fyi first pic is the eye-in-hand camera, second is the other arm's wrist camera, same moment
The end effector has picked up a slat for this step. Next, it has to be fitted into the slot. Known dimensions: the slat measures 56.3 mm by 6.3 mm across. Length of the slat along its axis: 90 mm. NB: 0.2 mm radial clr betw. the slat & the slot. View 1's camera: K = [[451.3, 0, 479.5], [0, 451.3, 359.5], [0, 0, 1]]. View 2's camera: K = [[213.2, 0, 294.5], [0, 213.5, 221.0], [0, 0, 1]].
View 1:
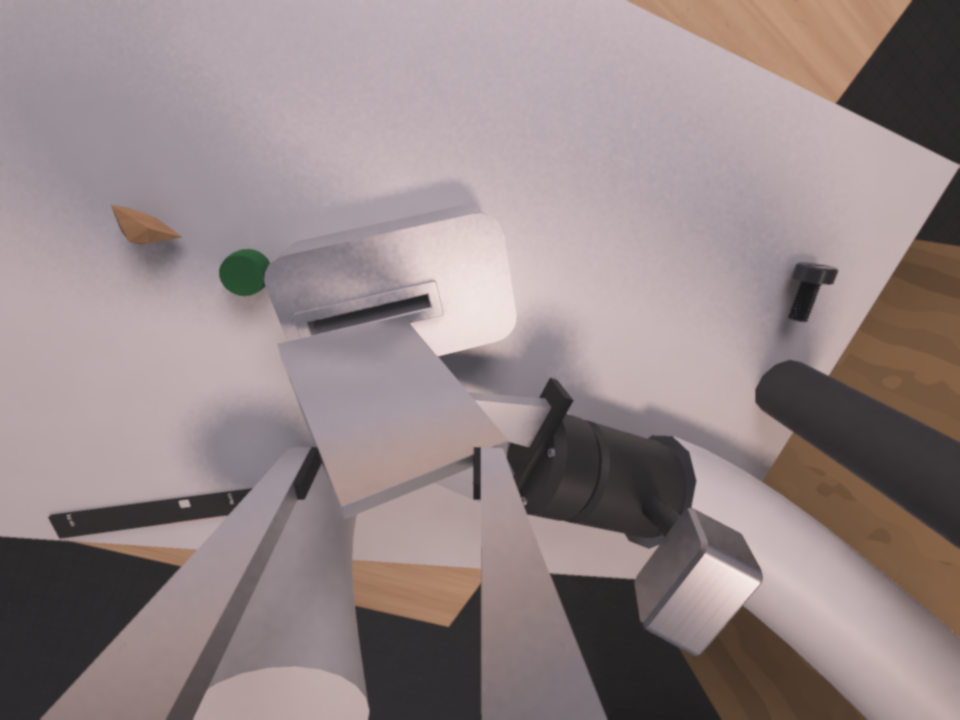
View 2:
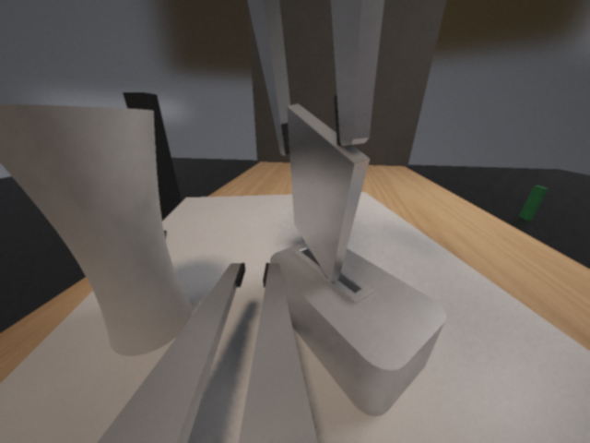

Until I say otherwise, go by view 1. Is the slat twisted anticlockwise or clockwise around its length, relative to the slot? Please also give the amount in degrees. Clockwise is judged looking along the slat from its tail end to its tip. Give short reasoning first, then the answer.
Across its tip, its midline runs from (278, 349) to (403, 321)
Matched to the slot, that would run from (281, 359) to (402, 312)
So it's rolled about 10° clockwise
Final answer: clockwise, 10°
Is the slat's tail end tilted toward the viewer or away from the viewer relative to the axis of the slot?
away
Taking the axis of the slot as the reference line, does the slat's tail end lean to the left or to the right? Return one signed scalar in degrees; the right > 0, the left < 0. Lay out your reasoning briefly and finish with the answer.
Tip at (344, 334)
50 mm back along its center line: (385, 401)
If it were straight, that would be at (333, 385)
The difference has a component of 54.9 px to the right
At about 2.86 px/mm, that's 54.9 / 2.86 = 19.2 mm
Its tail end leans asin(19.2 / 50) = 23° that way, so its tip points to the left
Final answer: 23
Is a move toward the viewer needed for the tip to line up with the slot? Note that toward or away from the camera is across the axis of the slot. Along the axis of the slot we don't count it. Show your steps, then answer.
View 1: tip at (344, 334), slot at (370, 315)
View 2: tip at (314, 248), slot at (327, 266)
Let g be the gap along the axis, d the offset away from view 1's camera, and s the offset to the right in view 1
s ≈ -9.5 mm
In view 1 it looks 10.0 mm out along the axis: 0.32 g + 0.95 d + 0.07 s = 10.0
In view 2 it looks 11.9 mm out along the axis: 0.8 g - 0.21 d - 0.56 s = 11.9
Solving: g = 10.3 mm, d = 7.8 mm
Final answer: yes
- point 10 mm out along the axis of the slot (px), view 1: (369, 322)
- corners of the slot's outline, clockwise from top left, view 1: (306, 322), (427, 294), (431, 307), (311, 336)
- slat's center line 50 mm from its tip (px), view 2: (316, 198)
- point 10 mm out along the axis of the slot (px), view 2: (328, 255)
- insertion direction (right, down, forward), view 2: [-0.01, 0.90, 0.43]
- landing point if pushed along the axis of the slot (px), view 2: (313, 260)
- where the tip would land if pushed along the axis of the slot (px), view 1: (346, 326)
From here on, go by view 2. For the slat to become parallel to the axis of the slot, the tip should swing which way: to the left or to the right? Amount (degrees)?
right, 1°
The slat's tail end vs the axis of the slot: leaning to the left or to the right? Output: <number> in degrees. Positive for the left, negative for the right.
-1
